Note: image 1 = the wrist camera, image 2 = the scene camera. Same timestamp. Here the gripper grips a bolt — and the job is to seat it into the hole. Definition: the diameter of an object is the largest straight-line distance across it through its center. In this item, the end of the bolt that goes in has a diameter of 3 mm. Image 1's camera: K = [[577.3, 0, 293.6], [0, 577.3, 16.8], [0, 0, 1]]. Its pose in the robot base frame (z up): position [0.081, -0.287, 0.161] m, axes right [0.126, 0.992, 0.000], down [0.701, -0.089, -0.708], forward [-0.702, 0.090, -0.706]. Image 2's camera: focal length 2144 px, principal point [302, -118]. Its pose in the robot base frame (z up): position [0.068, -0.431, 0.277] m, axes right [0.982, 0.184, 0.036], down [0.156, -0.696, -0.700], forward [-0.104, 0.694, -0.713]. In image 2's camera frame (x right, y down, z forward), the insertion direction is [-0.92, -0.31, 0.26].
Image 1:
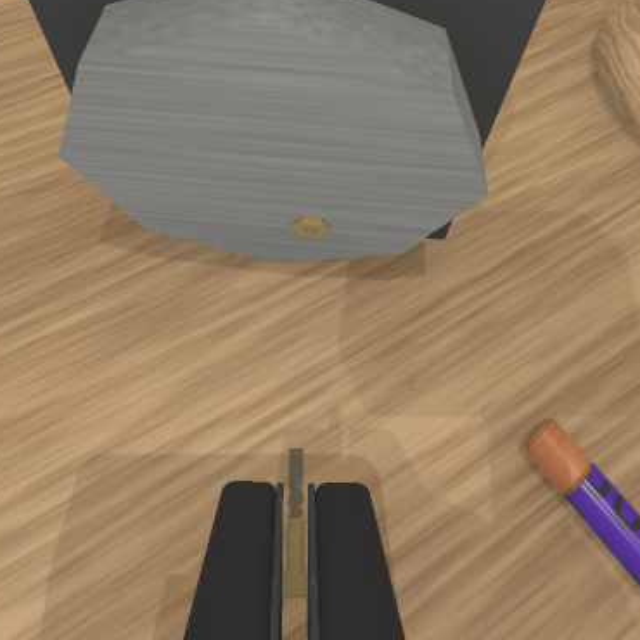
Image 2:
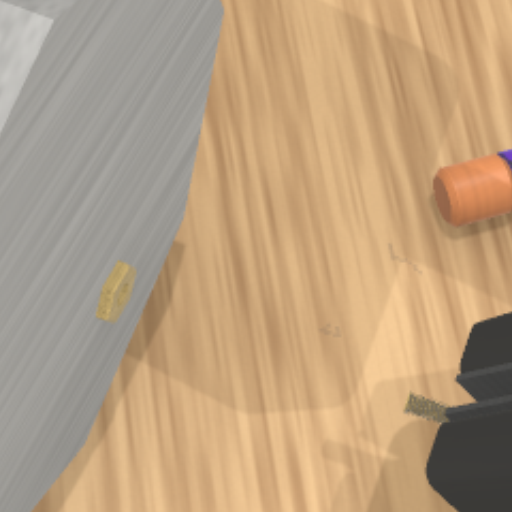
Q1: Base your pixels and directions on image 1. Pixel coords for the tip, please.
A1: [296, 447]
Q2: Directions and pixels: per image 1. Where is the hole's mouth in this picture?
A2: [311, 230]
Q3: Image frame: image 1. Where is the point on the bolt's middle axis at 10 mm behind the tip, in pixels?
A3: [295, 522]
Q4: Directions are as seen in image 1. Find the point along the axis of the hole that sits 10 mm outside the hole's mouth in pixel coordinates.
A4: [307, 275]
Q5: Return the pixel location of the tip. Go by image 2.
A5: [406, 401]
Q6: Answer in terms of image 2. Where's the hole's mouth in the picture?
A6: [122, 294]
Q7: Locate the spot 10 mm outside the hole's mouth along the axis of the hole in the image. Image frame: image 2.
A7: [190, 321]
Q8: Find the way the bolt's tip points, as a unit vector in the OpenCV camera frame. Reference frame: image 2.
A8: [-0.95, -0.27, 0.18]
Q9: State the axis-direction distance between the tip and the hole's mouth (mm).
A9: 40.6 mm
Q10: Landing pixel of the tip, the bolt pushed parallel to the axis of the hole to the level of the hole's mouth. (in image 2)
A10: [124, 289]
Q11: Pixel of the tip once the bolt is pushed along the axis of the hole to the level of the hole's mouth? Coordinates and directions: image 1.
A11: [313, 229]
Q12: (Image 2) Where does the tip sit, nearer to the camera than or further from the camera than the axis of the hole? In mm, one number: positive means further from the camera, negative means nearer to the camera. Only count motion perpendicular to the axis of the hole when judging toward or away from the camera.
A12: -0.5
